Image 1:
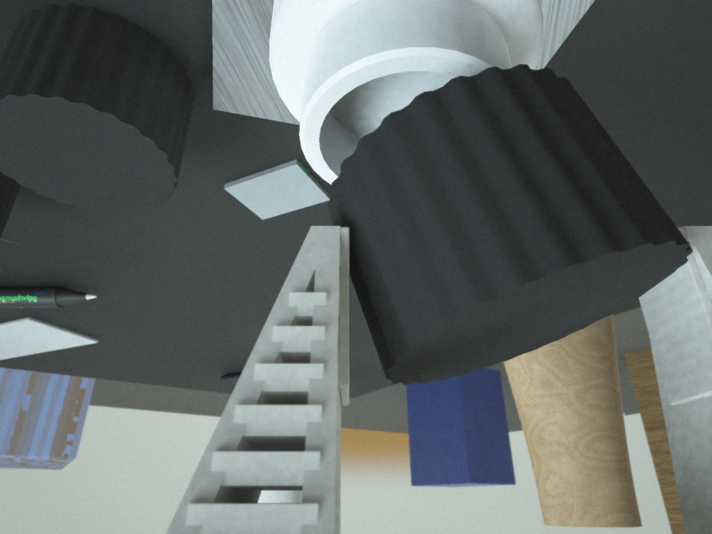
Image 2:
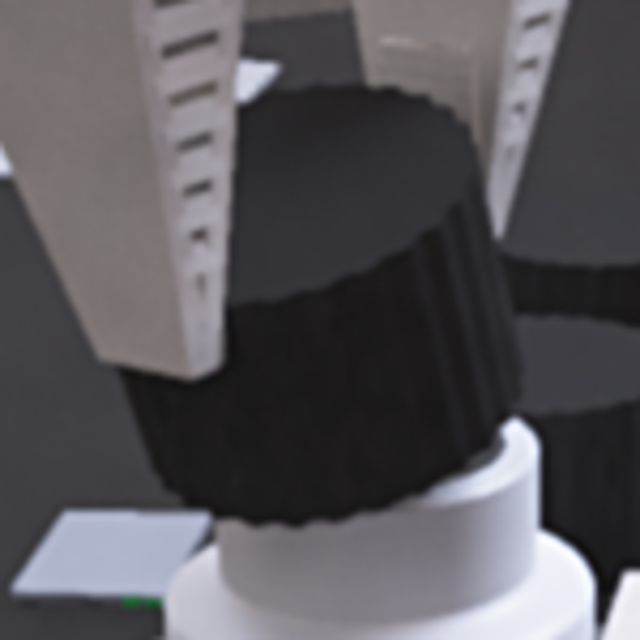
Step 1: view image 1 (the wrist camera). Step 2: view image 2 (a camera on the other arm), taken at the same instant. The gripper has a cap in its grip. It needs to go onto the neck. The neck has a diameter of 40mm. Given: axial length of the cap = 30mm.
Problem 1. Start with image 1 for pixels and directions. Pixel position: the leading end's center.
(451, 175)
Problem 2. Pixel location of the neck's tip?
(408, 143)
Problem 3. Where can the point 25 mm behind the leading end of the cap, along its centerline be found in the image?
(515, 299)
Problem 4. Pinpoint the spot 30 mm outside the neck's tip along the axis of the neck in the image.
(418, 293)
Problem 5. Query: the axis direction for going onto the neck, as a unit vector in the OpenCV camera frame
[0.00, -0.89, 0.45]
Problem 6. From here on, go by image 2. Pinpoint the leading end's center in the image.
(334, 407)
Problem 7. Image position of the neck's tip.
(373, 445)
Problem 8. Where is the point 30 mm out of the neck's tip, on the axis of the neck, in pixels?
(363, 201)
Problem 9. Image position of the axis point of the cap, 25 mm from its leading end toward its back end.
(284, 225)
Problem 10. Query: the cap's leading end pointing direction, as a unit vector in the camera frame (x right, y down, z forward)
[0.20, 0.71, 0.67]
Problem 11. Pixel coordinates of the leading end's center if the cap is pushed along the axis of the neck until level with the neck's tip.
(337, 464)
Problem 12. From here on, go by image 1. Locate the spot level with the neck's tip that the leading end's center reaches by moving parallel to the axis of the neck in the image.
(447, 143)
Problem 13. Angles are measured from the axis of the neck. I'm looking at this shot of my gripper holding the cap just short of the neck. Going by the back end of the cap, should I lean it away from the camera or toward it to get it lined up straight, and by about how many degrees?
Toward the camera, 4°
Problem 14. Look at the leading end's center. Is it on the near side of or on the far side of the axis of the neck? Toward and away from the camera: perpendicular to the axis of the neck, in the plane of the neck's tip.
far side
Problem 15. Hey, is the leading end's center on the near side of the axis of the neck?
no
